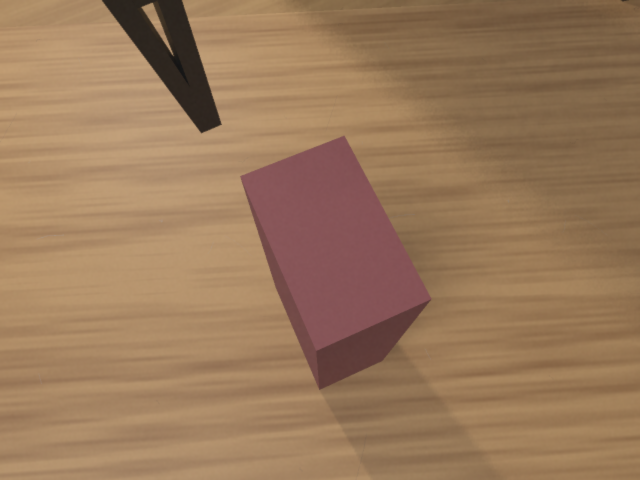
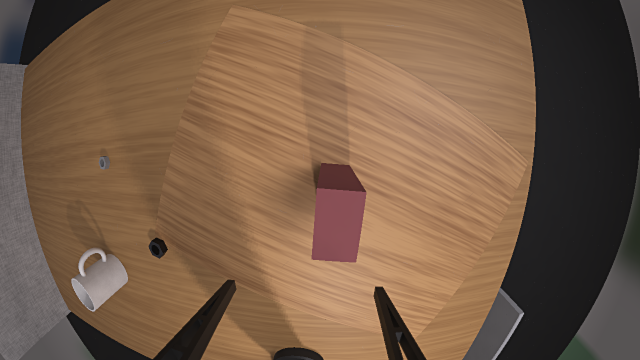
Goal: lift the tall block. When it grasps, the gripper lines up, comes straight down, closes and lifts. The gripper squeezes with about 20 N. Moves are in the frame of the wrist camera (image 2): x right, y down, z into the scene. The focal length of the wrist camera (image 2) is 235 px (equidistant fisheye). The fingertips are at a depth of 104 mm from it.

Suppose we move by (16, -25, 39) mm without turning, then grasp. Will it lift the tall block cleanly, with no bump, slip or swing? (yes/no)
no

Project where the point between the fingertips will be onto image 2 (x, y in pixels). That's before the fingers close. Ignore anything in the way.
(333, 226)

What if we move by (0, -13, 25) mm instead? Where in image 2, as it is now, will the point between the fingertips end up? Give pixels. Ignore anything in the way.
(305, 250)

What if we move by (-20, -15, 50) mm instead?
(277, 237)

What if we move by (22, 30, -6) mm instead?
(348, 344)

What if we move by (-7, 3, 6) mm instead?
(290, 289)

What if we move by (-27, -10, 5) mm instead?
(250, 266)

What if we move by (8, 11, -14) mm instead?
(319, 325)

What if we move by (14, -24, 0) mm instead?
(332, 244)

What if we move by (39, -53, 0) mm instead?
(387, 180)
